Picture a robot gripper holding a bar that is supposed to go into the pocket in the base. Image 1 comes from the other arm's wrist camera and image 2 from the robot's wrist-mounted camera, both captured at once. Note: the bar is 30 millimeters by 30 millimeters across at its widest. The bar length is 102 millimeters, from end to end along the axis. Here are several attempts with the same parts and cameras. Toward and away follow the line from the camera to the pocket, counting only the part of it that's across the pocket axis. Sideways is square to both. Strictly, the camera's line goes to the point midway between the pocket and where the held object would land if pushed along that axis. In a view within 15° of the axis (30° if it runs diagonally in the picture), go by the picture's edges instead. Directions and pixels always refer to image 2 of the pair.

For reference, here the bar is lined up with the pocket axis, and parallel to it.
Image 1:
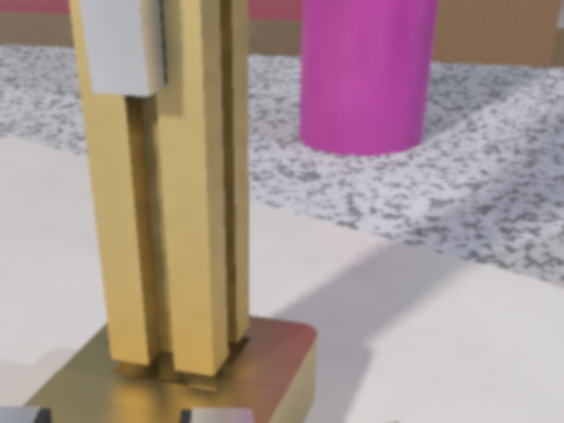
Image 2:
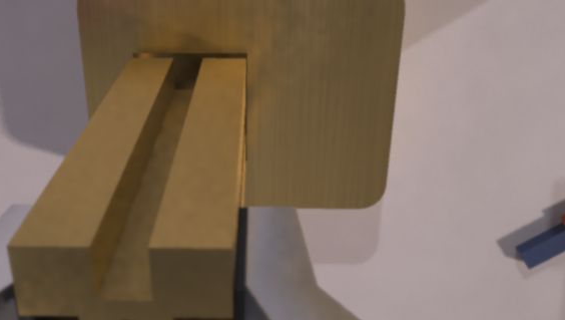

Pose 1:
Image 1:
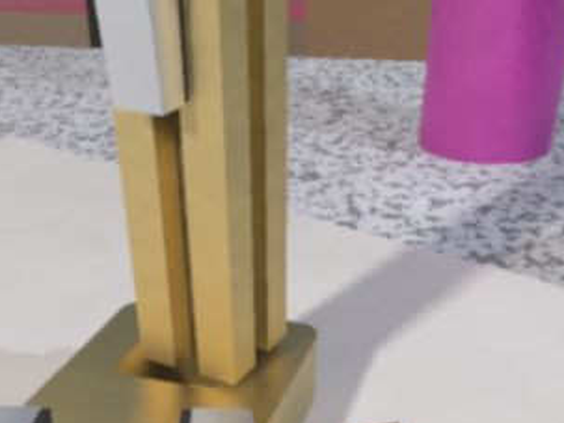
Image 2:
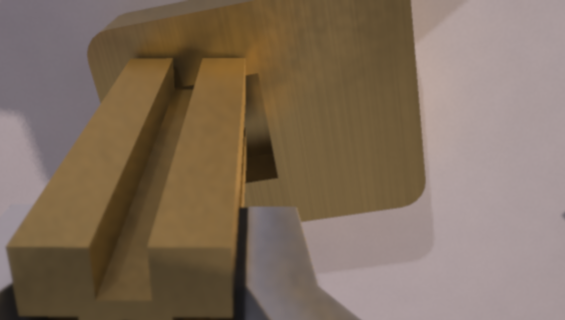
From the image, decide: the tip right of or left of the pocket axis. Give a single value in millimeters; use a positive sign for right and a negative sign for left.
-8.4
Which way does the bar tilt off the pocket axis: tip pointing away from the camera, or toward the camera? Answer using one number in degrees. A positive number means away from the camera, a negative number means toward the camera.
1
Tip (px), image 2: (190, 113)
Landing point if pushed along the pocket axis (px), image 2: (191, 111)

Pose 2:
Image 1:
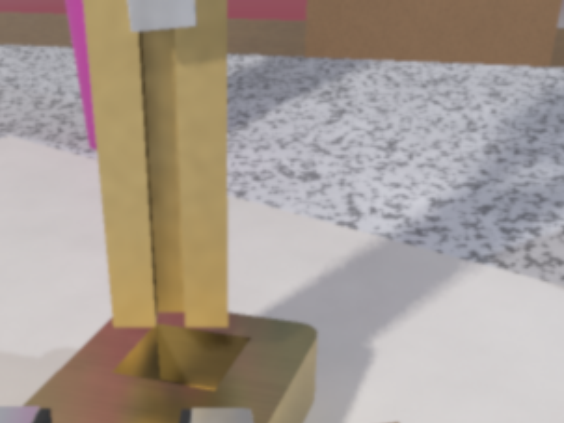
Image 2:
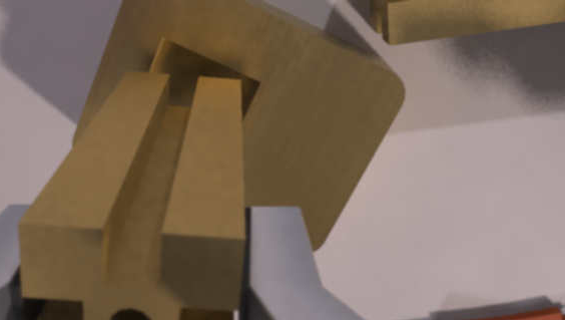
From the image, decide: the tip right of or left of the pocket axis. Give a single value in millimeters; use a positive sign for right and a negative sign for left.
-1.1
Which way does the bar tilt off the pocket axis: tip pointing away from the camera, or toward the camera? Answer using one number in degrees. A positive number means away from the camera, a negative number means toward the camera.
1
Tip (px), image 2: (181, 130)
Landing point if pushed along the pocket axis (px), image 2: (186, 114)

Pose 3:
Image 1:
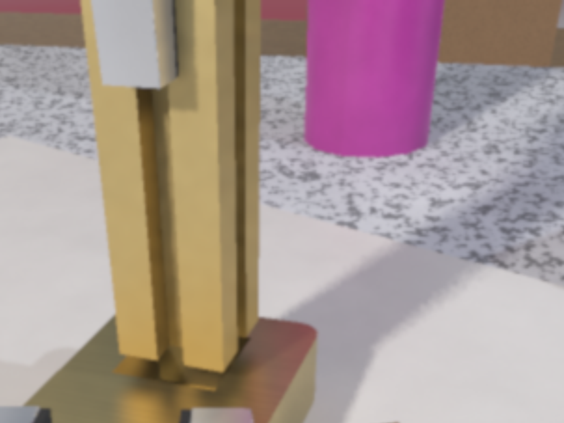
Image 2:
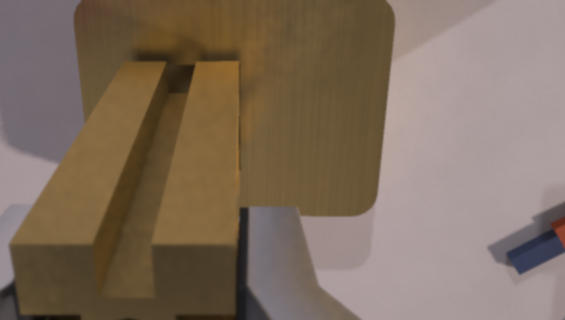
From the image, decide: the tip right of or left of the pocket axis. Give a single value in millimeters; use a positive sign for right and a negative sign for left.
-0.8
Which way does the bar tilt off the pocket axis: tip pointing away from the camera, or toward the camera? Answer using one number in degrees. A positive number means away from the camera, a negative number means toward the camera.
1
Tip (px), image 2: (183, 116)
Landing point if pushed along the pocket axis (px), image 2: (186, 109)
